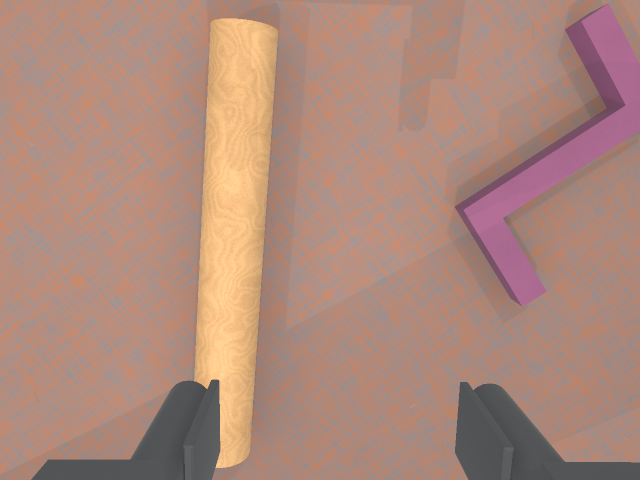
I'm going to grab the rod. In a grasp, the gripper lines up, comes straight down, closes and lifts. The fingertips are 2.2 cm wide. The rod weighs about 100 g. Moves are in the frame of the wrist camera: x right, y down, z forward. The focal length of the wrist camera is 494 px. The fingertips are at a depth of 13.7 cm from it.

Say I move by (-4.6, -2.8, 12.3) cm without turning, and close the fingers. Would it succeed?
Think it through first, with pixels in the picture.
Open fingertips: (180, 279) and (306, 281)
Their height above the table: 1.1 cm
Way in: clear.
The fingers overlap it by 2.1 cm from their tips.
Width at the pads: 3.2 cm
Once gripped, the pads press on it head-on.
Weight: about 100 g
Center of mass: (231, 254), 1.5 cm horizontally from the middle of where it's gripped
The pads can hold that.
Answer: Yes.

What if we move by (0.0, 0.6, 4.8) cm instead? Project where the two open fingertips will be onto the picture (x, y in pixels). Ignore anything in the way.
(246, 385) and (421, 386)

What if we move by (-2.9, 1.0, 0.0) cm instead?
(115, 452) and (353, 453)
